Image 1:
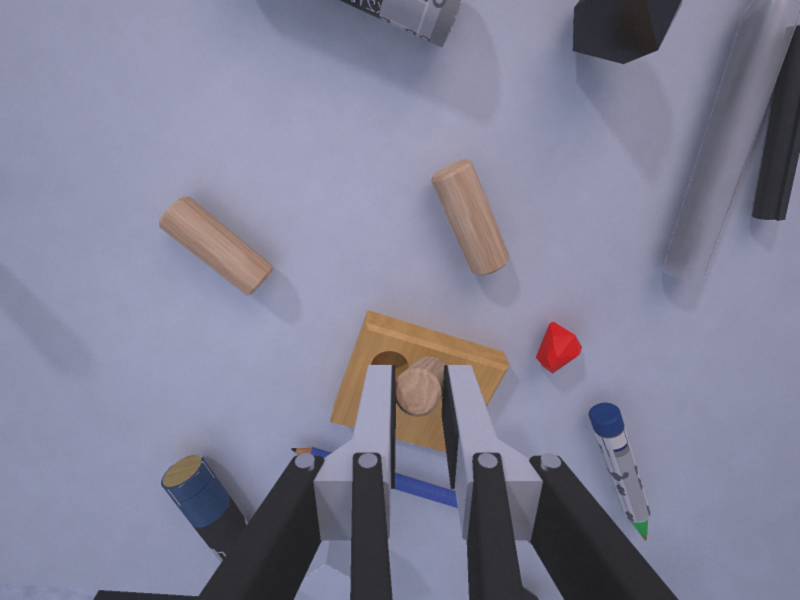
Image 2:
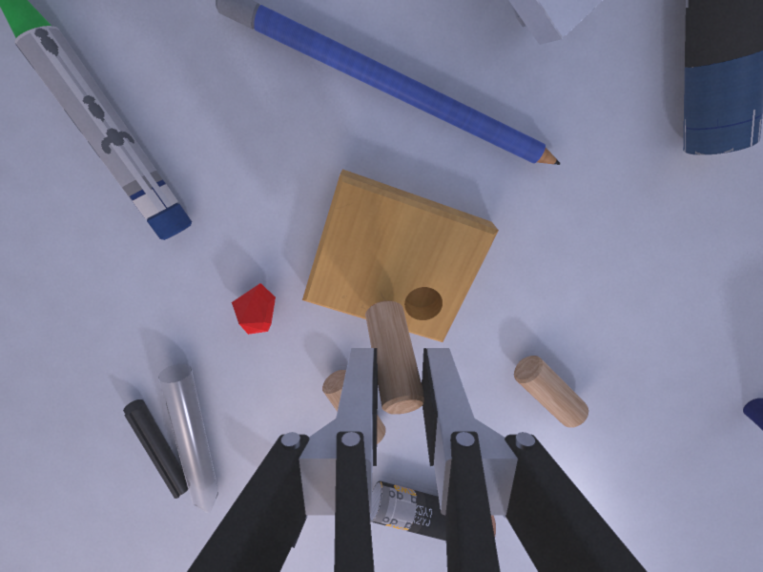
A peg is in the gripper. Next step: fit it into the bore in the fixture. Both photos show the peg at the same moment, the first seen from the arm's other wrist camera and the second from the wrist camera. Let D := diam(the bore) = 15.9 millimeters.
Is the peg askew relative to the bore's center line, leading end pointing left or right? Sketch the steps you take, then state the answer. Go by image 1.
Leading end at (430, 375)
30 mm back along its center line: (420, 387)
If it were straight, that would be at (435, 426)
The difference has a component of 13.5 px left
At about 2.91 px/mm, that's 13.5 / 2.91 = 4.6 mm
Its rear end leans asin(4.6 / 30) = 9° that way, so its leading end points right
So: right
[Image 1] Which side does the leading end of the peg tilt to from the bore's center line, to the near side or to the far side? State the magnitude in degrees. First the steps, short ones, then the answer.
Leading end at (430, 375)
30 mm back along its center line: (420, 387)
If it were straight, that would be at (435, 426)
The difference has a component of 32.3 px to the near side
At about 2.29 px/mm, that's 32.3 / 2.29 = 14.1 mm
Its rear end leans asin(14.1 / 30) = 28° that way, so its leading end points to the far side
So: 28° to the far side
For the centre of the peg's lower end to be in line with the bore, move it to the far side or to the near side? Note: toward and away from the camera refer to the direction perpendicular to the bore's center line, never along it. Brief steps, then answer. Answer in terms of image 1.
Image 1: leading end at (430, 375), bore at (389, 367)
Image 2: leading end at (383, 309), bore at (423, 304)
Let g be the gap along the axis, d the offset away from image 1's camera, and s the offset to the right in image 1
s ≈ 16.5 mm
In image 1 it looks 2.7 mm out along the axis: 0.57 g + 0.82 d - 0.06 s = 2.7
In image 2 it looks -0.6 mm out along the axis: 0.49 g - 0.86 d - 0.15 s = -0.6
Solving: g = 5.3 mm, d = 0.8 mm
So: near side
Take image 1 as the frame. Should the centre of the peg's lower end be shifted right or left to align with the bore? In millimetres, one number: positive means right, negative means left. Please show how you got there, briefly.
Leading end at (430, 375), bore at (389, 367)
Gap along the axis ≈ 5.4 mm
Pushed straight in, it lands at (429, 367)
Its miss has a component of 39.4 px right
Scale that way ≈ 2.38 px/mm
Offset = 39.4 / 2.38 = 16.6 mm
So: -16.6
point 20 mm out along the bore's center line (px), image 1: (388, 397)
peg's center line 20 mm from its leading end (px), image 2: (393, 354)
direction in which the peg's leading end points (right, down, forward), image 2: [-0.17, -0.80, 0.58]
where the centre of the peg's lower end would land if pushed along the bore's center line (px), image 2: (383, 303)
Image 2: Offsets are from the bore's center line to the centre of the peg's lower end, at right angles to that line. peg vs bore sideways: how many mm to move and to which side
16.4 mm, right
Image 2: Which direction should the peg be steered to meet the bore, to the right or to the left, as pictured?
It should be steered to the right.
